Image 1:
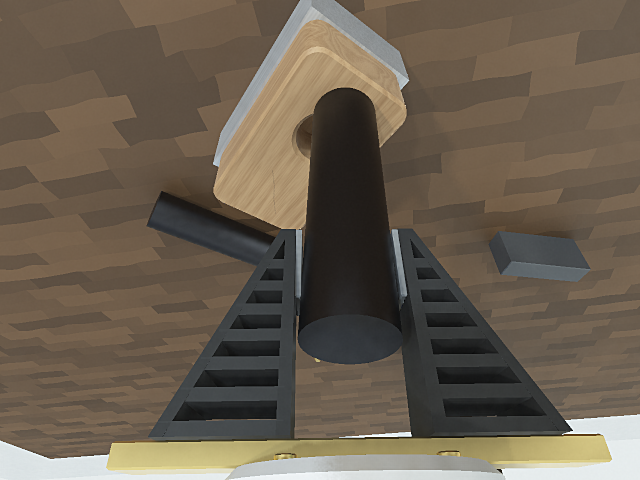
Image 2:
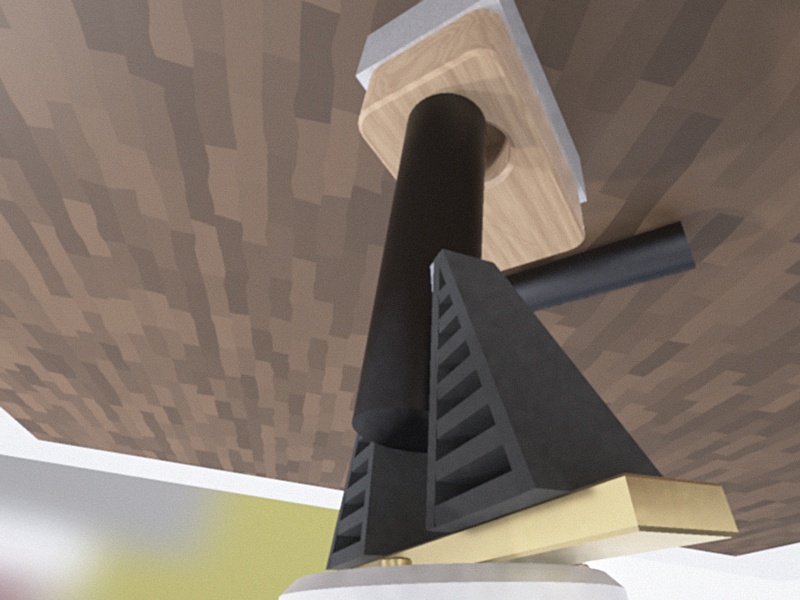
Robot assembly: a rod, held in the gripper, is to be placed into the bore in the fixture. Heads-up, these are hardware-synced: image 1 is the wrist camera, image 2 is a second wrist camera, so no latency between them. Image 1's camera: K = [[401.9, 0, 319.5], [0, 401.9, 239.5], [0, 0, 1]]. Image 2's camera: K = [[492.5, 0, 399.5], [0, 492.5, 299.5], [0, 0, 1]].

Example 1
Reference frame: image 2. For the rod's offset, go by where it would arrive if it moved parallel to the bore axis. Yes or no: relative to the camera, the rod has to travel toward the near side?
No
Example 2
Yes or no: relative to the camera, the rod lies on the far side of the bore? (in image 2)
No
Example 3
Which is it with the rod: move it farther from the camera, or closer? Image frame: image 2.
Move it farther from the camera, 14 mm.
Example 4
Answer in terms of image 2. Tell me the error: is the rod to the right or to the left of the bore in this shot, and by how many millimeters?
To the left, 10 millimeters
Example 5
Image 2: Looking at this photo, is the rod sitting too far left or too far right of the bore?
It's sitting too far left.
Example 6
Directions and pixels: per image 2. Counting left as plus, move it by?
-10 mm
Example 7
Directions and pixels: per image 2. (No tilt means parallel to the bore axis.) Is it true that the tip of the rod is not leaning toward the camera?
No
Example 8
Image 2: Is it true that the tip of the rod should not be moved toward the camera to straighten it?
Yes
